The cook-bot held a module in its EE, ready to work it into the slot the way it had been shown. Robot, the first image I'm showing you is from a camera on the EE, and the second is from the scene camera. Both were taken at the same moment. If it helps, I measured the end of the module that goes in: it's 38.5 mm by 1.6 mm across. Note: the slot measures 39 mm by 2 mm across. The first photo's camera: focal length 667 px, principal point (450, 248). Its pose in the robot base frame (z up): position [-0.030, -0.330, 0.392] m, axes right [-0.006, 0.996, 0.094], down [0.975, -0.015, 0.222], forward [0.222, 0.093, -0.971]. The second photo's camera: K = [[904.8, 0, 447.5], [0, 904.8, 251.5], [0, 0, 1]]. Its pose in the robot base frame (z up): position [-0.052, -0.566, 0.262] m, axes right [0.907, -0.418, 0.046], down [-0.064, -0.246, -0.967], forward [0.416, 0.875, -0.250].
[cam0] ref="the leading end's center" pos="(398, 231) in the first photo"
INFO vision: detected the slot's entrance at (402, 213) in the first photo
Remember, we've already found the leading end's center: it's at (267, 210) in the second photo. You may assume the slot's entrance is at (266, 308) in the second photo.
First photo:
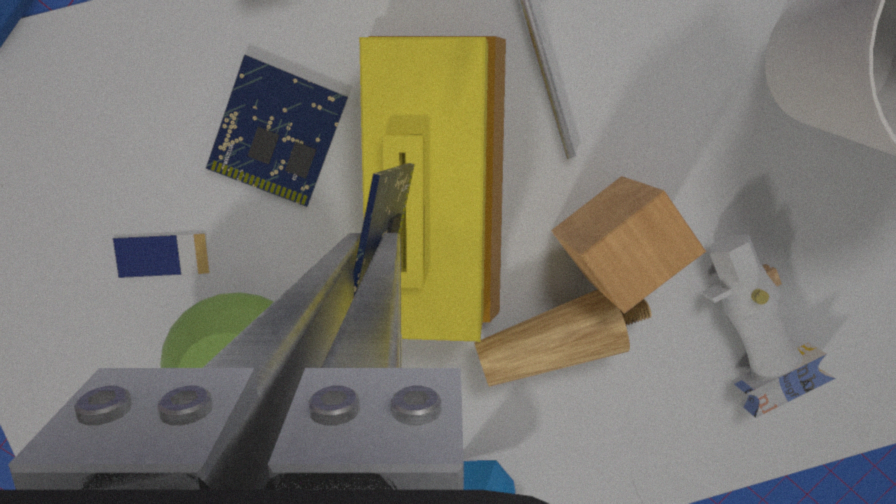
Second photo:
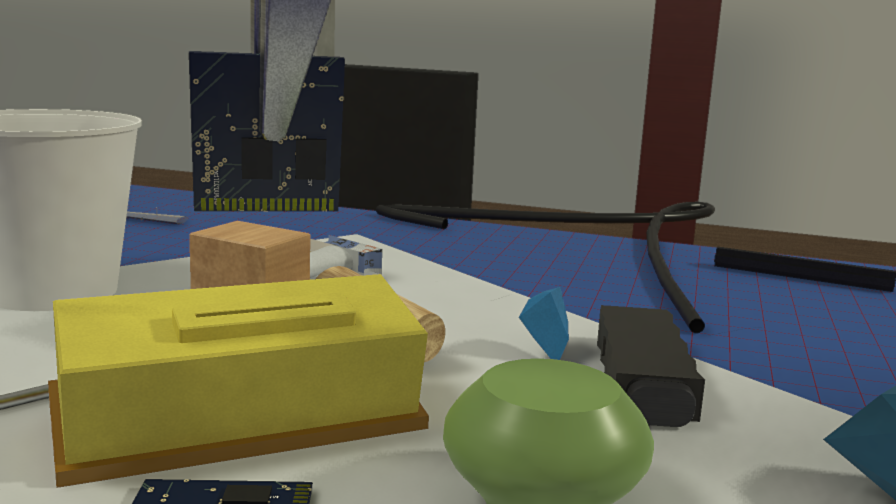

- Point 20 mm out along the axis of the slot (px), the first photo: (392, 225)
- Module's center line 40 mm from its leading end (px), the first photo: (362, 259)
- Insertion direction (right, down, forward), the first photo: [0.08, -0.22, 0.97]
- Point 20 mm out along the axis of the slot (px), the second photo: (269, 244)
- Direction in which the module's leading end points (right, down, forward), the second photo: [-0.09, 0.89, 0.45]
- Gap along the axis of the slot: 29 mm
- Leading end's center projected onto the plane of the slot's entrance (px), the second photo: (263, 304)
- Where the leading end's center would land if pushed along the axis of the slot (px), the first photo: (412, 213)
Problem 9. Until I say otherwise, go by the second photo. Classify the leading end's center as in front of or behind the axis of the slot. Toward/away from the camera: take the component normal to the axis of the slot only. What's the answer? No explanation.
Behind
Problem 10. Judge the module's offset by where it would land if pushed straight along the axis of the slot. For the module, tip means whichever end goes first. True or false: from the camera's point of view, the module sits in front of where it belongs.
False
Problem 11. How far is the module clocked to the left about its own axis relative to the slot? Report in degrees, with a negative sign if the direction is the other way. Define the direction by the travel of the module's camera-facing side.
12
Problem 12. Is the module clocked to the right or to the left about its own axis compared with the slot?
Left
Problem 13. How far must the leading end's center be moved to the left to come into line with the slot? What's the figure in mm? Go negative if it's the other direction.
-1
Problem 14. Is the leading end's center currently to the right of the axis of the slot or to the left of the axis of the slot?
Left
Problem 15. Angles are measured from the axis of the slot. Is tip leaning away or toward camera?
away
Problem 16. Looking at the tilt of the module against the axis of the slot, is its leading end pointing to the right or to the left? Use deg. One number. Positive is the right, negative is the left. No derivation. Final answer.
2
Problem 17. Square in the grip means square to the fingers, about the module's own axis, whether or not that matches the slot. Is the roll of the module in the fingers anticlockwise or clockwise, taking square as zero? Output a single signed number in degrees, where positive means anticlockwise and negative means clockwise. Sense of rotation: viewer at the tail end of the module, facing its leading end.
-13
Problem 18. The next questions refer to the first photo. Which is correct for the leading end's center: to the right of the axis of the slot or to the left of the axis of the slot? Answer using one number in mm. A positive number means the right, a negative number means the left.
3
